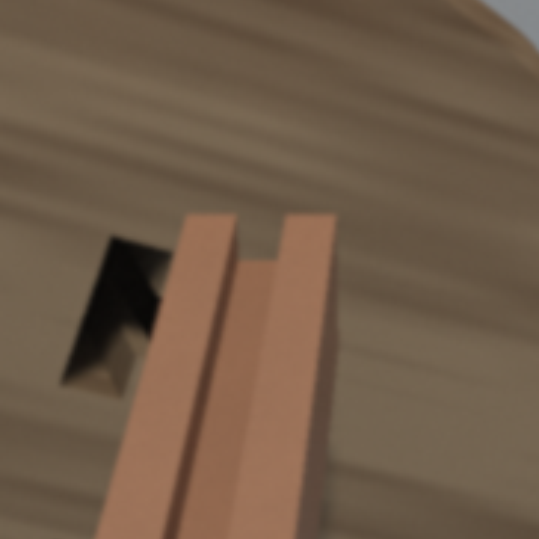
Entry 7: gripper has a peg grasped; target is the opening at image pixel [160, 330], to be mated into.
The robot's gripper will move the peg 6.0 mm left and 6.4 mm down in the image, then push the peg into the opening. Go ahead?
No. Swing the peg's rear end 18.0° right and 9.1° up in the image, pivoting on its tip. Roll it 22.0° clockwise, as seen from its rear end. Then make that move, and push it straight in.
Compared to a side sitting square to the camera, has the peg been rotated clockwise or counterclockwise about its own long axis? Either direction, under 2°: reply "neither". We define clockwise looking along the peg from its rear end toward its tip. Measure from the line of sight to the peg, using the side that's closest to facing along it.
counterclockwise
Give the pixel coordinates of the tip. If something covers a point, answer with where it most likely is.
(264, 279)
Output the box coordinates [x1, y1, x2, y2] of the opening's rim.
[59, 239, 258, 418]
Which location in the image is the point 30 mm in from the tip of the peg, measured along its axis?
(221, 502)
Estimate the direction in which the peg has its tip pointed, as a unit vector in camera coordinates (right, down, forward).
[0.00, -0.32, 0.95]
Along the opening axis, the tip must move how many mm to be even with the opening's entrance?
9.8 mm
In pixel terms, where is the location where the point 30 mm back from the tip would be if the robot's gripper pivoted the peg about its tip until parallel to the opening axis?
(377, 420)
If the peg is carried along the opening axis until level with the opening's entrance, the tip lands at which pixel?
(235, 243)
